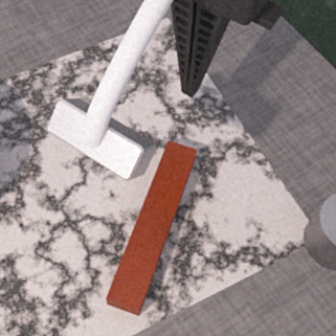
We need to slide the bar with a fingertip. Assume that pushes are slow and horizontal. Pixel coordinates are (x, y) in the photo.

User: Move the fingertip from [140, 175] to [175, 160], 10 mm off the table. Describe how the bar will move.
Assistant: It slides, and turns clockwise by about 10° (seen from above).
